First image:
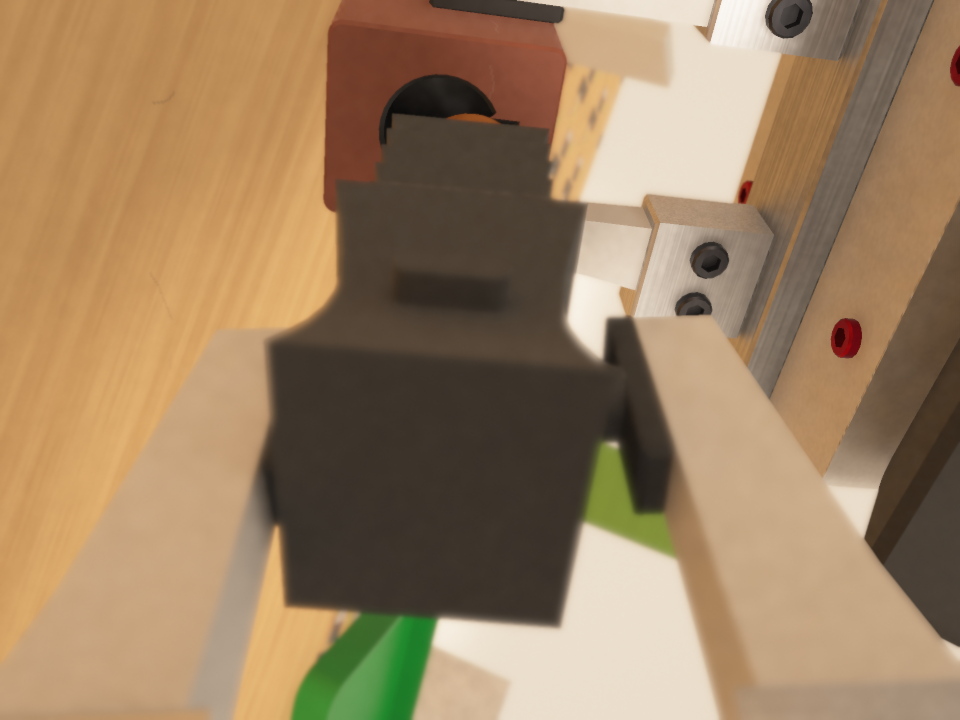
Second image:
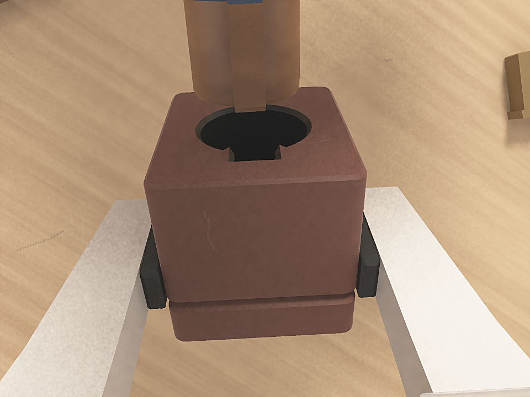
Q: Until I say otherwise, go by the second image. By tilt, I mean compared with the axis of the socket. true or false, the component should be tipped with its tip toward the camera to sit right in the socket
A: false
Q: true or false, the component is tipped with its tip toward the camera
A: true
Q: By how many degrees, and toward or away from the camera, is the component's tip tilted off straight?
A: 3.5 degrees, toward the camera.
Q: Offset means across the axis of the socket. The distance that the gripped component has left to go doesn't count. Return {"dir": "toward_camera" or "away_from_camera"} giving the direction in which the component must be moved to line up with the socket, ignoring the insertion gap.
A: {"dir": "away_from_camera"}
